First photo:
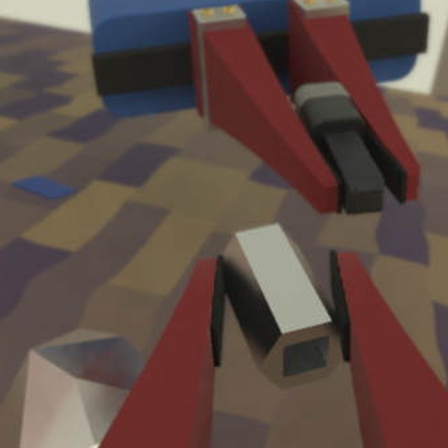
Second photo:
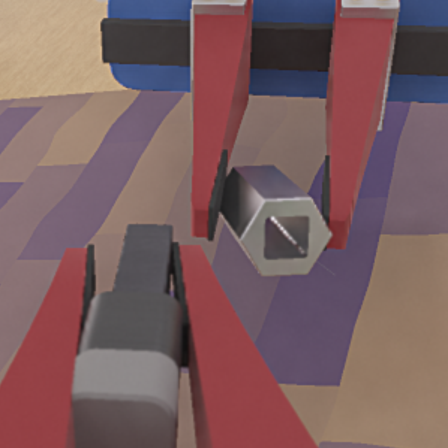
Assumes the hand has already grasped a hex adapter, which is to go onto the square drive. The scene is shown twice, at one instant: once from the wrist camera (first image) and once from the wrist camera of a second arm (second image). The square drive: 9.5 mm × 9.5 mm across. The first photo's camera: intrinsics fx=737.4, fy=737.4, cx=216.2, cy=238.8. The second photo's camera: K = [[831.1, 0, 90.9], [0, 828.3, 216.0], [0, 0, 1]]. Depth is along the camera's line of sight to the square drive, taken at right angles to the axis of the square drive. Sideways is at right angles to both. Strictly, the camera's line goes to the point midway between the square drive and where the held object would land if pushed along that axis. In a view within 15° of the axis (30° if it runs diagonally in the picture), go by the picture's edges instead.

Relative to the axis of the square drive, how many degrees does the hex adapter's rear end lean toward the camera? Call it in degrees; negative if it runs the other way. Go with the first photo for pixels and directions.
-12
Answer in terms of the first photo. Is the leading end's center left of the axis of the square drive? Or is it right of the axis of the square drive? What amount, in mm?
Left, 29.1 mm
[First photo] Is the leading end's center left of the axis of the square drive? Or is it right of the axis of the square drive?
Left
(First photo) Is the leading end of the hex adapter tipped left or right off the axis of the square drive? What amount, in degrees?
Left, 8 degrees
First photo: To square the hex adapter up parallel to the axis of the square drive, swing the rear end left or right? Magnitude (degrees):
Left, 8 degrees
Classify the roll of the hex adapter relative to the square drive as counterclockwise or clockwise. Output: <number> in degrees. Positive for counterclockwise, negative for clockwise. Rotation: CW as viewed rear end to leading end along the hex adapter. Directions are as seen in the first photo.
0
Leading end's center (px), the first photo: [256, 256]
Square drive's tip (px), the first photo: [366, 200]
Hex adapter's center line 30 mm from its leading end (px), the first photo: [302, 350]
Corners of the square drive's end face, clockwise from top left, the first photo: [351, 188], [383, 185], [381, 212], [350, 215]
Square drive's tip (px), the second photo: [150, 240]
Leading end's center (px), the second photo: [286, 237]
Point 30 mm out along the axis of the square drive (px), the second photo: [160, 182]
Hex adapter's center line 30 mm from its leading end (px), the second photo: [254, 201]
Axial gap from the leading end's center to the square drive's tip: 12.2 mm
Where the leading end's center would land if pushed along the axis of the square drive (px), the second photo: [290, 265]
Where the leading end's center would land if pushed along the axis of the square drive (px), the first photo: [251, 229]
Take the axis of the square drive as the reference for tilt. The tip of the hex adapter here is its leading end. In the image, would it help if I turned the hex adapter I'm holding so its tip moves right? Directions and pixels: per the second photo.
No
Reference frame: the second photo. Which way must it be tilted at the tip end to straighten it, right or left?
left
